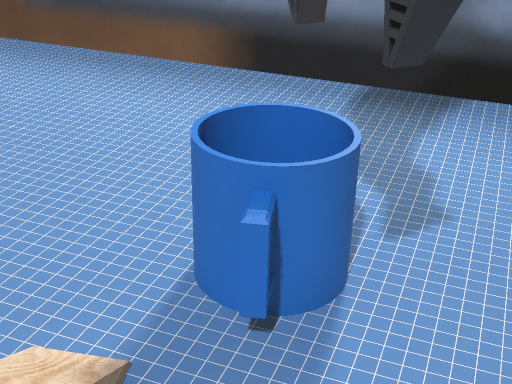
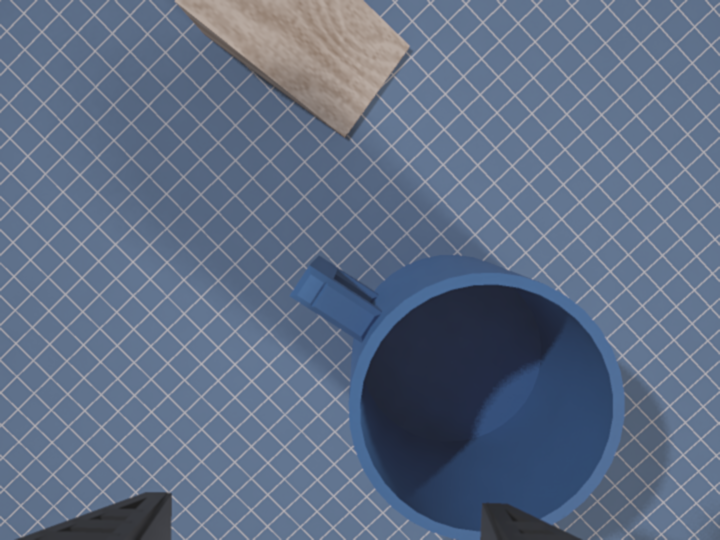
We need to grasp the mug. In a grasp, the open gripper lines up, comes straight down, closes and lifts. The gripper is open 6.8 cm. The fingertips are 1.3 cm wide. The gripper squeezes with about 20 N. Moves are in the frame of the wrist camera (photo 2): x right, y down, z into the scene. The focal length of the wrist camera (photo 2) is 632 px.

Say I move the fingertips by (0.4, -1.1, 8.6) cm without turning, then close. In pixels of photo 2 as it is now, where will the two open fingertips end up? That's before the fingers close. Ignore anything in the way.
(254, 395) and (445, 401)

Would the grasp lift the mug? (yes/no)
yes
